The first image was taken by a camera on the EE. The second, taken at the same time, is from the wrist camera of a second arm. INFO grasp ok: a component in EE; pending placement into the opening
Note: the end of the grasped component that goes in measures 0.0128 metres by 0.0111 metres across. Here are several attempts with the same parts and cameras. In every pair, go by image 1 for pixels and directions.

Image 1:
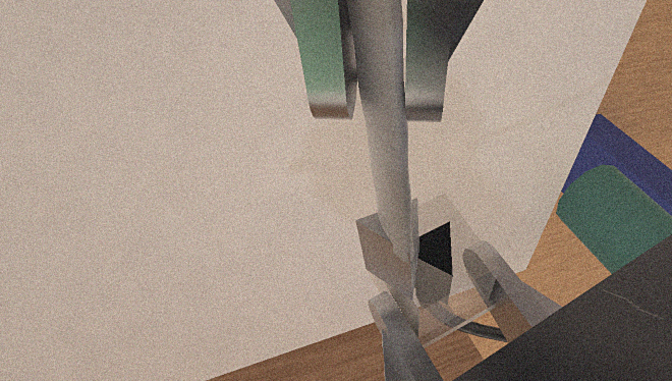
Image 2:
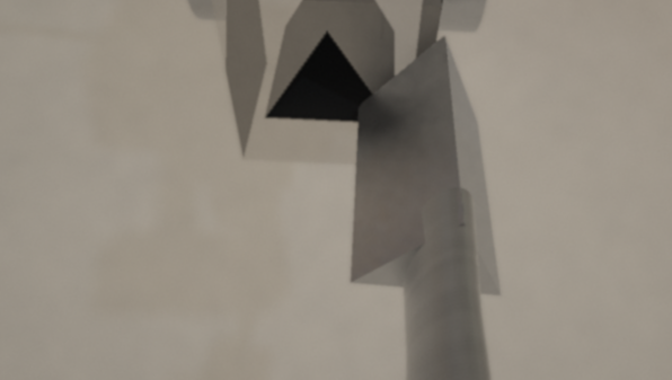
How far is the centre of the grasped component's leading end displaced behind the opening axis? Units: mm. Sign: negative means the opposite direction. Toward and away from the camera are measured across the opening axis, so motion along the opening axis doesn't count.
-7
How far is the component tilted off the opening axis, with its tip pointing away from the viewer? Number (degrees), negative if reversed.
-2.8
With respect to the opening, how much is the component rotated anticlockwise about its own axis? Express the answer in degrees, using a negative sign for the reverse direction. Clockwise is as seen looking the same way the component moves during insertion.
-6.9
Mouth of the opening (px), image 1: (433, 247)

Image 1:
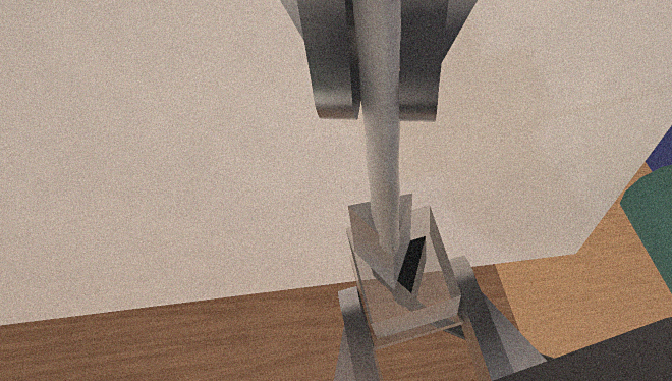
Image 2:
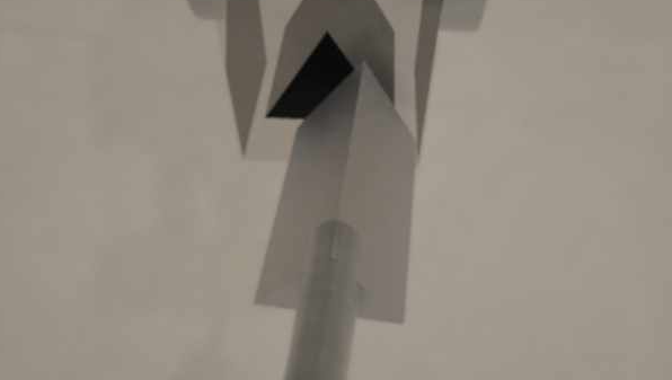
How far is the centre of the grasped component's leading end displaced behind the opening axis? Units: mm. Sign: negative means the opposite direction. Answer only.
0
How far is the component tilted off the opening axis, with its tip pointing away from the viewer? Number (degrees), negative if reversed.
-5.3
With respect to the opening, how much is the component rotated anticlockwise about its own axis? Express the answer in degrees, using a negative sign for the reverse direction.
-2.6
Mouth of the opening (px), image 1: (401, 260)

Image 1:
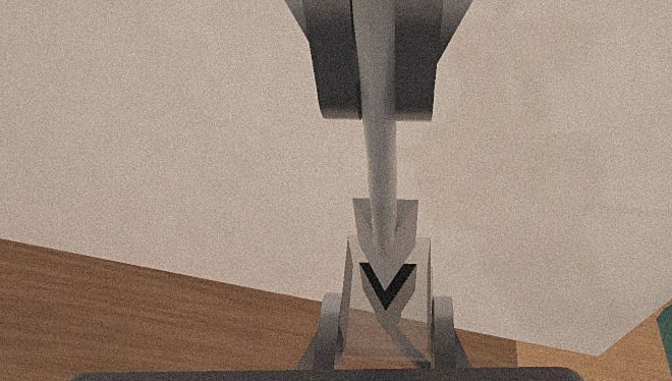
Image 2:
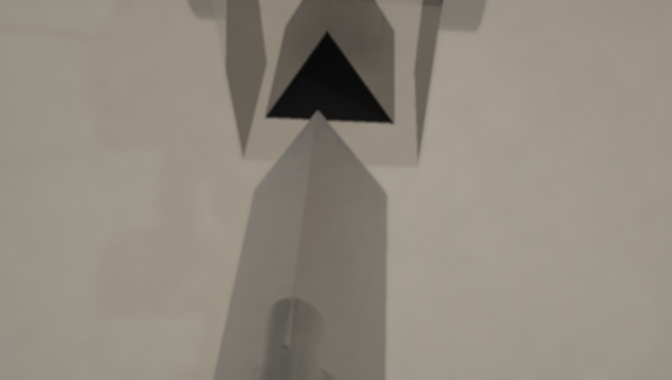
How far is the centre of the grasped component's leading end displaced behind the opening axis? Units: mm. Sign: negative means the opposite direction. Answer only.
0
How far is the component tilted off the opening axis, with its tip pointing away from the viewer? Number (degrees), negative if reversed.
0.0
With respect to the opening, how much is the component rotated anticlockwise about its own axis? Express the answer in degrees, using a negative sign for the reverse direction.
0.0
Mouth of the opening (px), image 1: (387, 278)

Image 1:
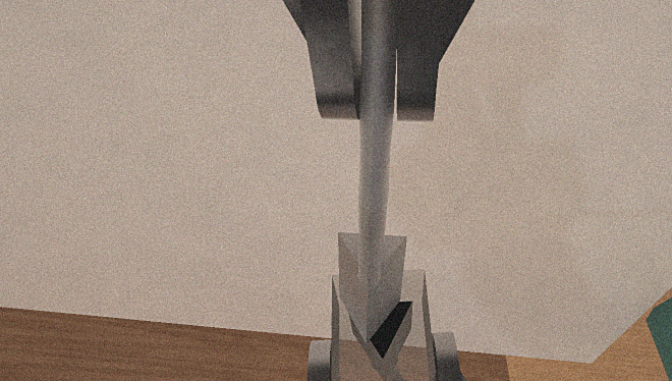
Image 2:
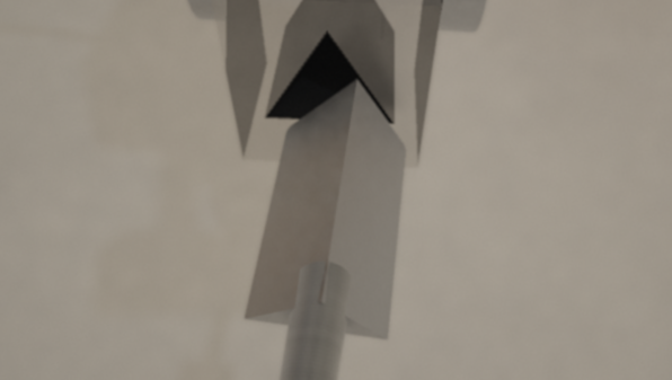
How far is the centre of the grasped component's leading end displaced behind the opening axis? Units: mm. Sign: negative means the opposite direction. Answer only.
0
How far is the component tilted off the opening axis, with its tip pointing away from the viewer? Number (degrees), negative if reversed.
-13.1
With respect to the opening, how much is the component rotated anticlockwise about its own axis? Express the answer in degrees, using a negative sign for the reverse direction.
-5.8
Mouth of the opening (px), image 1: (380, 321)
